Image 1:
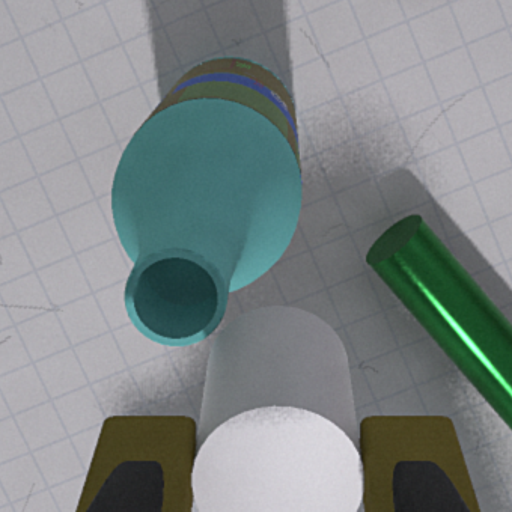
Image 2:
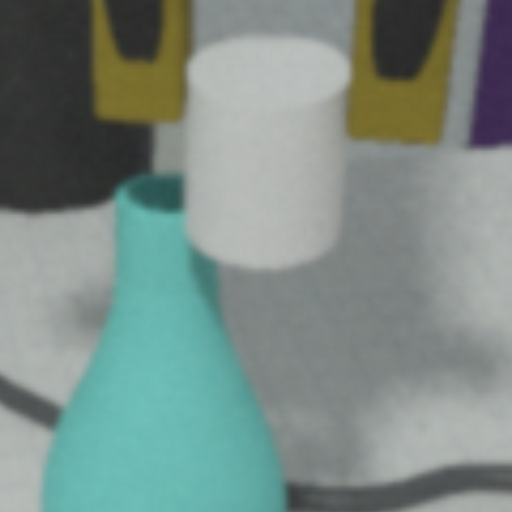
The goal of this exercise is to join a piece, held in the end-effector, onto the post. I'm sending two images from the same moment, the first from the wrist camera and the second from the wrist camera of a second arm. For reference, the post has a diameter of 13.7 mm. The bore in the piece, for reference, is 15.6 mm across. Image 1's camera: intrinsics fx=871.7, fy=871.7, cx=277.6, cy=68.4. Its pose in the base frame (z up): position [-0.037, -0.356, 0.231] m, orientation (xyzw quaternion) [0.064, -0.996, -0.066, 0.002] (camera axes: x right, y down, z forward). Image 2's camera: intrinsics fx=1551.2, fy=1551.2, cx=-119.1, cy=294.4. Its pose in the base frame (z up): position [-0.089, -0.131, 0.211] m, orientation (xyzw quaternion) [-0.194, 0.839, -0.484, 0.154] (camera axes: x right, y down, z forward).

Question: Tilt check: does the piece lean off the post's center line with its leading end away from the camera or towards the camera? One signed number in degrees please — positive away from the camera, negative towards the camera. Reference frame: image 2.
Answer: 6
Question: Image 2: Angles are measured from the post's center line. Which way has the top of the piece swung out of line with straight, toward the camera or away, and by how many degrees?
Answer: Toward the camera, 6°
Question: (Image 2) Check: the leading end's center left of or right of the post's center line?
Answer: Right
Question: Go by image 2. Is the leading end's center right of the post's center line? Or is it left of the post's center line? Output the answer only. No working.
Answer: Right
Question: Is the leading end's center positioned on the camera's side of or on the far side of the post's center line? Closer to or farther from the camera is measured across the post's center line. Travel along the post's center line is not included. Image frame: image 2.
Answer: Camera's side
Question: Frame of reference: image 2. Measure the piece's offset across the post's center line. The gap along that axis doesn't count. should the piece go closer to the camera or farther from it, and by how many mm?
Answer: farther from the camera, 11 mm
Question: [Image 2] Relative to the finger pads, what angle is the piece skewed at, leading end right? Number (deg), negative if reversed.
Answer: 0
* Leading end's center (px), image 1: (278, 368)
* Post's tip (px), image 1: (175, 298)
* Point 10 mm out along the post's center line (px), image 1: (165, 331)
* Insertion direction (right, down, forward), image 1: [0.00, -0.13, 0.99]
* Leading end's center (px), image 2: (261, 228)
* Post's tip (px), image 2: (168, 193)
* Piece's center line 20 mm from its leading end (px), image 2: (268, 83)
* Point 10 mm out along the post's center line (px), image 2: (169, 123)
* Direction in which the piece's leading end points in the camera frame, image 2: [0.10, 0.82, 0.56]
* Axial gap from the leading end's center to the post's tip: 1 mm
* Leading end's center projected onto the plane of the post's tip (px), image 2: (261, 235)
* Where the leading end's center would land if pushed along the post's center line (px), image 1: (278, 364)
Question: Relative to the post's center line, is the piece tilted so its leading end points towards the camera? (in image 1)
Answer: Yes
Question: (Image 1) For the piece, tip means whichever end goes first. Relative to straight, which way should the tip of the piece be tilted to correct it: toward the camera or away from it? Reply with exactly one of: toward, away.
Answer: away
